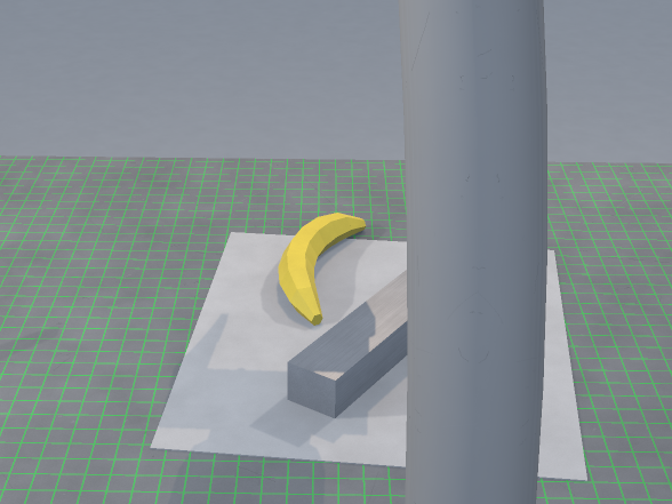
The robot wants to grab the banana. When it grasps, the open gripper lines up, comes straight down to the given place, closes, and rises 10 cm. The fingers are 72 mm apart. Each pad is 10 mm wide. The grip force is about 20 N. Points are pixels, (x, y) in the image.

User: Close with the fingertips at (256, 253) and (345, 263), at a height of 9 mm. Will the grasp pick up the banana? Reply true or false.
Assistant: true
